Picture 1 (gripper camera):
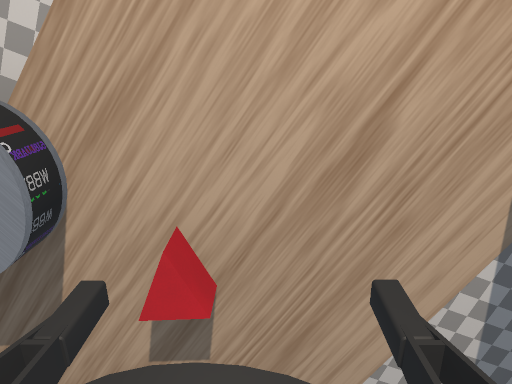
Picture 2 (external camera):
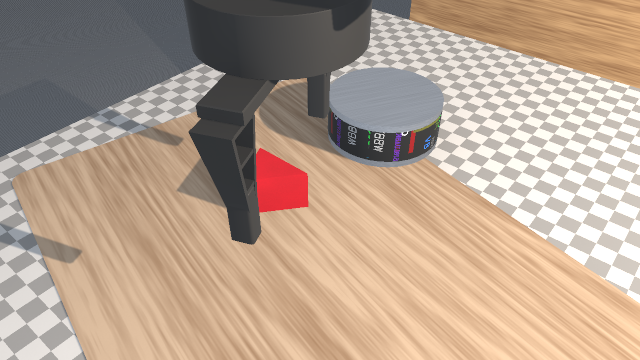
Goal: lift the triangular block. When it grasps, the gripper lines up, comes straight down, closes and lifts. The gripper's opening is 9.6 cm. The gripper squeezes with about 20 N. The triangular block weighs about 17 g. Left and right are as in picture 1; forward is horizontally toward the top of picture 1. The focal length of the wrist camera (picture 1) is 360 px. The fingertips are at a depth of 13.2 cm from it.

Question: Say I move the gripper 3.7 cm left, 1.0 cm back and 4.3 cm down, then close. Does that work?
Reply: Yes.

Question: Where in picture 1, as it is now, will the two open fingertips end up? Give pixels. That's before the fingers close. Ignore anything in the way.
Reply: (72, 256) and (267, 255)

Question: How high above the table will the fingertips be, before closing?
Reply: 1.9 cm

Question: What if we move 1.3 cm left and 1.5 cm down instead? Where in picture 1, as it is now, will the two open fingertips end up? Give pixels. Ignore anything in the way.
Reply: (89, 270) and (326, 270)

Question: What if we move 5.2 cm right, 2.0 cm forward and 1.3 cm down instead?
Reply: (249, 229) and (504, 228)
